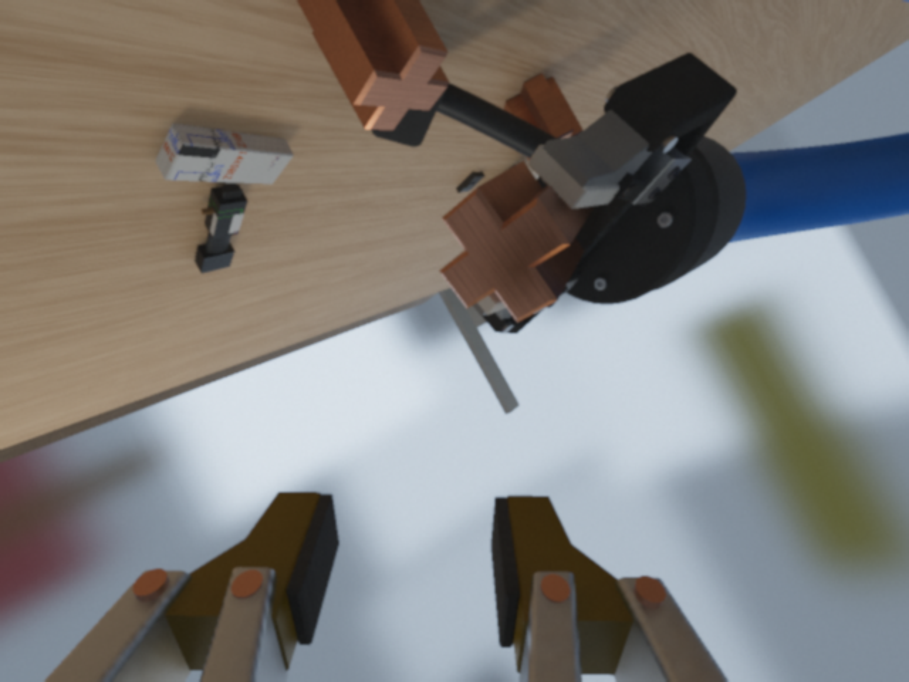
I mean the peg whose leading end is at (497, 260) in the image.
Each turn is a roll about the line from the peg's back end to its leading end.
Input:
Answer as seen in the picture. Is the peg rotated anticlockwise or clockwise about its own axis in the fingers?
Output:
clockwise
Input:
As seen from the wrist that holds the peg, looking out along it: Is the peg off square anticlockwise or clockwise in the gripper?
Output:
anticlockwise
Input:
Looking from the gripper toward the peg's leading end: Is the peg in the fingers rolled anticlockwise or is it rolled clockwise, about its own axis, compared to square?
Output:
anticlockwise
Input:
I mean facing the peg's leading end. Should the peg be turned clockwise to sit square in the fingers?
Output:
no
